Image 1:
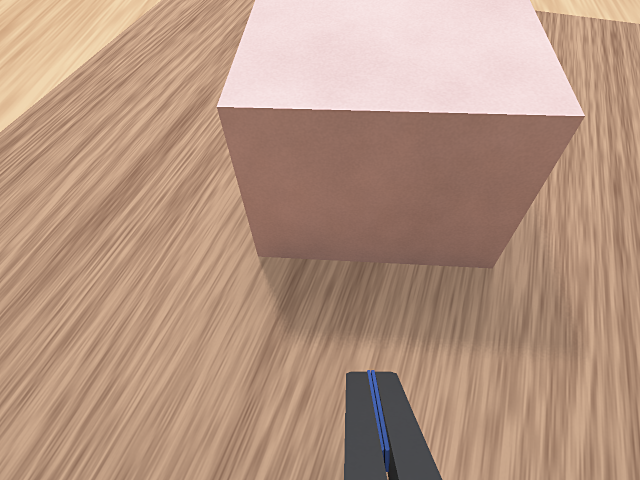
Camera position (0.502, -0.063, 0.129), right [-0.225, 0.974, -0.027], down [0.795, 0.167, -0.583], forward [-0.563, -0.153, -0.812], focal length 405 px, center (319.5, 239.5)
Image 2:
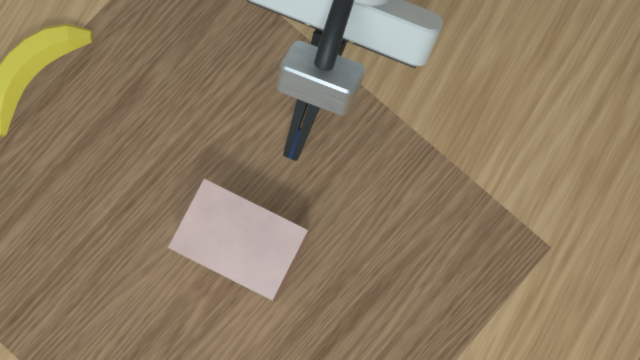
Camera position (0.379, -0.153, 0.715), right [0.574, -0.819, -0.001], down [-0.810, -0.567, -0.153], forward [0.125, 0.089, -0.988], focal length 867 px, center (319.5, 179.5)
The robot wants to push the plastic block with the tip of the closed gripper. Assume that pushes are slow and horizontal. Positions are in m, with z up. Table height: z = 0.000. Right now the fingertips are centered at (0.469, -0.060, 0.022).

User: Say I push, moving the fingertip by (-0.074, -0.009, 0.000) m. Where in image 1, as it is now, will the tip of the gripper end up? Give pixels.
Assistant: (377, 173)

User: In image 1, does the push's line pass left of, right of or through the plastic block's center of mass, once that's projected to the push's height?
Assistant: Through it

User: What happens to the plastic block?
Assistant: It slides along with almost no turn.

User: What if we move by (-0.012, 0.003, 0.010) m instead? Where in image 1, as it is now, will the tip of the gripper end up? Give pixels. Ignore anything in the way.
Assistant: (393, 323)

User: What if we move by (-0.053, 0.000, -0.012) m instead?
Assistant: (391, 242)
